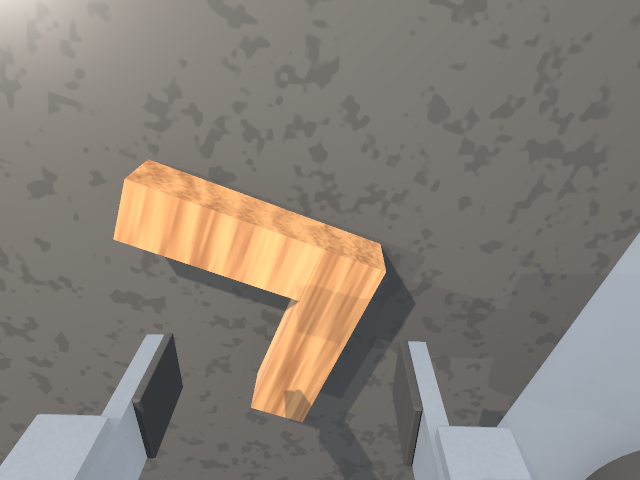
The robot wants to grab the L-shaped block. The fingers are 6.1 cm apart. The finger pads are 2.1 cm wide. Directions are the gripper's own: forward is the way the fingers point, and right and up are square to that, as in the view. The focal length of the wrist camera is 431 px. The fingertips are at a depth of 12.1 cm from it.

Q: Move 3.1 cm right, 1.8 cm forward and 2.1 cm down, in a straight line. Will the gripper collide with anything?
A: No.
